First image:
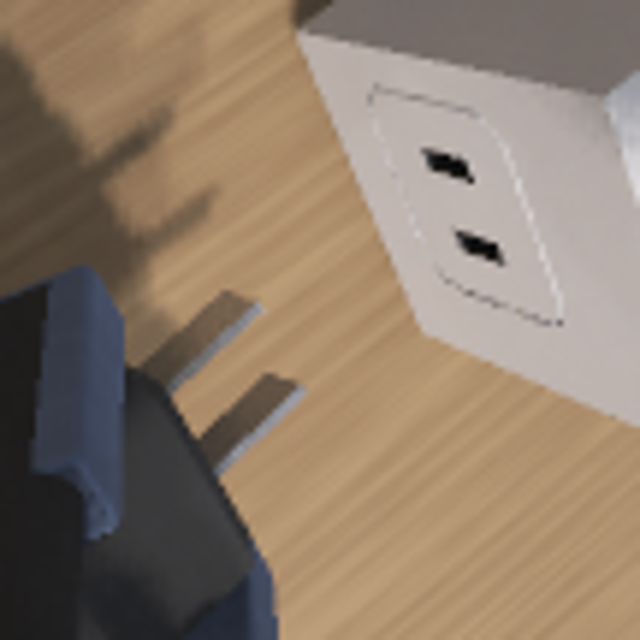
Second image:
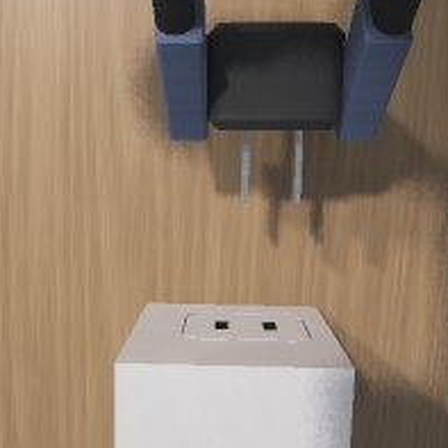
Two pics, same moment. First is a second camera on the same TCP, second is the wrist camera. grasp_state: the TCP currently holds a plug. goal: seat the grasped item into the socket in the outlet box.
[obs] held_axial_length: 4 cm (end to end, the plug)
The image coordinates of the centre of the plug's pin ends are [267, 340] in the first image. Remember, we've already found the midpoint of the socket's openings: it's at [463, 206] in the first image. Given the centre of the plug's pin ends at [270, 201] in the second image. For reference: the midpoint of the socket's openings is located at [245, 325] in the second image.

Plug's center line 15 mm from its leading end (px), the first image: [175, 425]
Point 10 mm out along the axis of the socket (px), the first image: [404, 253]
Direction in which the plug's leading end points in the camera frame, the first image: [0.70, -0.63, 0.33]
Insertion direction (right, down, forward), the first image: [0.76, -0.59, 0.27]
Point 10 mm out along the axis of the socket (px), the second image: [246, 288]
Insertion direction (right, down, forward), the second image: [-0.02, 0.98, 0.17]
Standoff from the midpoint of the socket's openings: 33 mm
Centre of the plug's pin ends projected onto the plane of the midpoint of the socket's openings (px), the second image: [265, 330]
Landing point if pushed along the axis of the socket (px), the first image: [472, 180]

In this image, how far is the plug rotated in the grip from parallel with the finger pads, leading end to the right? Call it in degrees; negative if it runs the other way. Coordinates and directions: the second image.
0

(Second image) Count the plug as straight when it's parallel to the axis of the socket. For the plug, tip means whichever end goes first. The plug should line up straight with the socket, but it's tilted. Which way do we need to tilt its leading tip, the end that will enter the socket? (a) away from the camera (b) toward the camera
b

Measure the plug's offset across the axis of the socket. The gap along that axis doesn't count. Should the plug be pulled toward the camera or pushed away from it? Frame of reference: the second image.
pushed

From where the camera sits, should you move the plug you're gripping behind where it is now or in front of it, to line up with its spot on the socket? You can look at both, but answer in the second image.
Behind

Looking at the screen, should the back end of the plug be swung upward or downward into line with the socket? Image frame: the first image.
upward
